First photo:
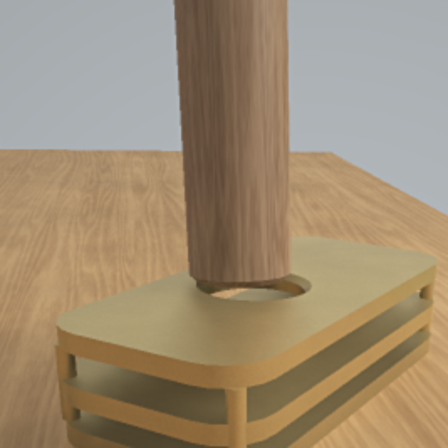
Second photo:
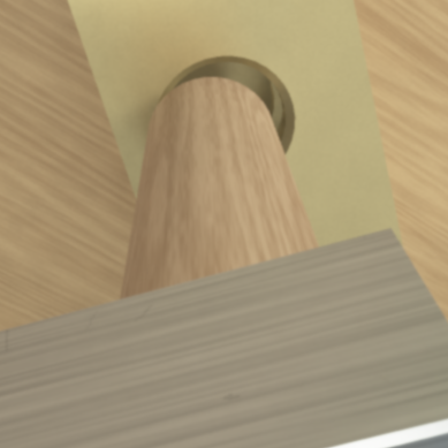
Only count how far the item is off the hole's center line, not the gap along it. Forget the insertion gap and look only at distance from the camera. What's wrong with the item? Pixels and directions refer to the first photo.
Too far from the camera.

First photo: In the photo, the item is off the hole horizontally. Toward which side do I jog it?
The right side

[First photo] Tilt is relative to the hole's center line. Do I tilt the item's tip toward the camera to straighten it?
No.

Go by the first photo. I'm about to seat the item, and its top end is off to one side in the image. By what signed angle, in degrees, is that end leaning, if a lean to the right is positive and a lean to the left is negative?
-1.8°

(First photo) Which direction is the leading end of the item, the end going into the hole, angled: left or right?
right

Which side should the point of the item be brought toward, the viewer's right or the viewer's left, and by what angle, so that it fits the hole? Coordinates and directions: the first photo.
The viewer's left, 1.8°
